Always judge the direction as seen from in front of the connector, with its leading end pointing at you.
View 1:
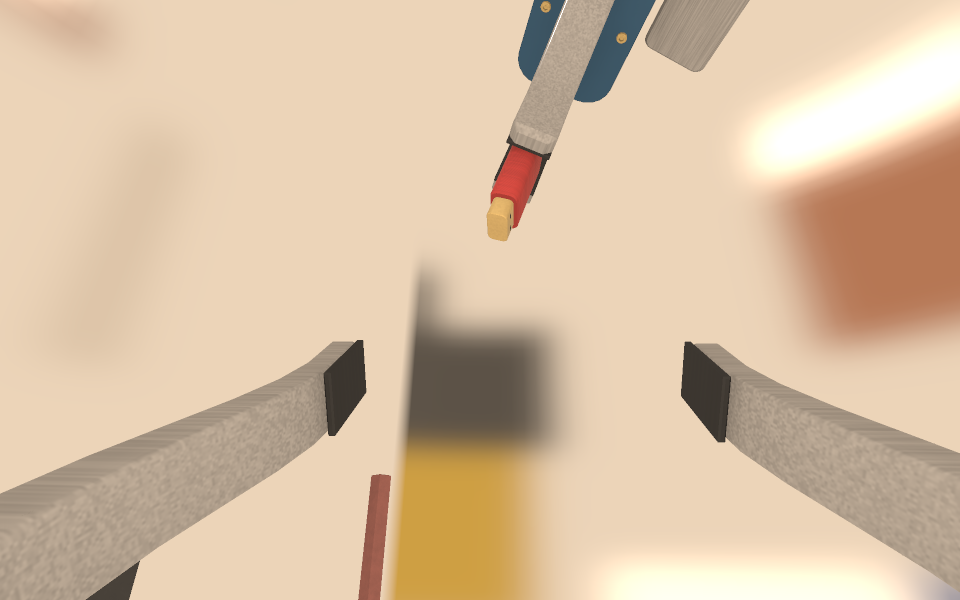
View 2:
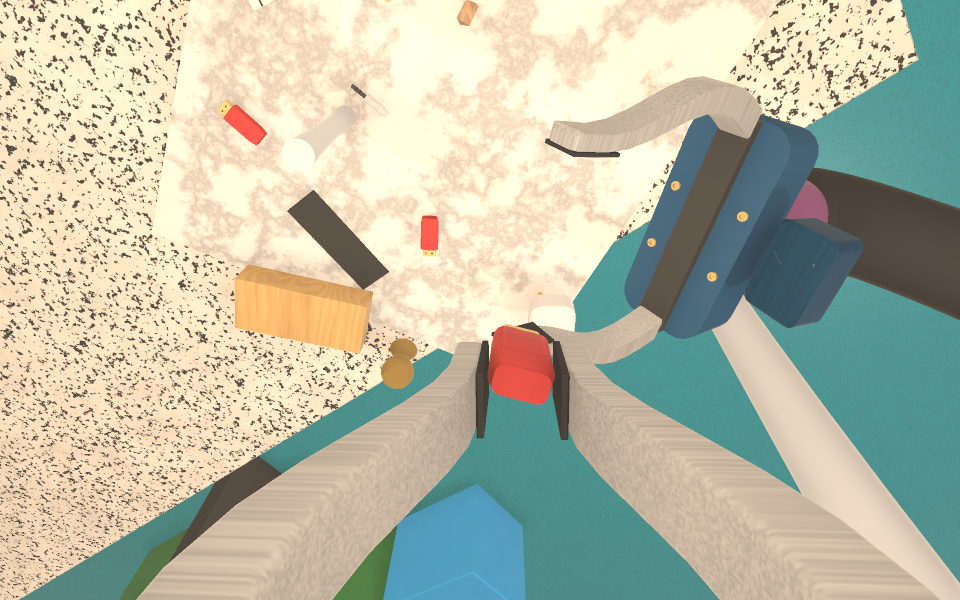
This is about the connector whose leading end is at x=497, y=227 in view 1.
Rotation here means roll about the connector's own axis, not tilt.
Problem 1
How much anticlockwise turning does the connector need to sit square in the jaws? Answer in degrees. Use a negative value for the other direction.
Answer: -15

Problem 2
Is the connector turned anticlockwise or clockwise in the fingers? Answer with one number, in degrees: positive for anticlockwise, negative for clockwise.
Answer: 15
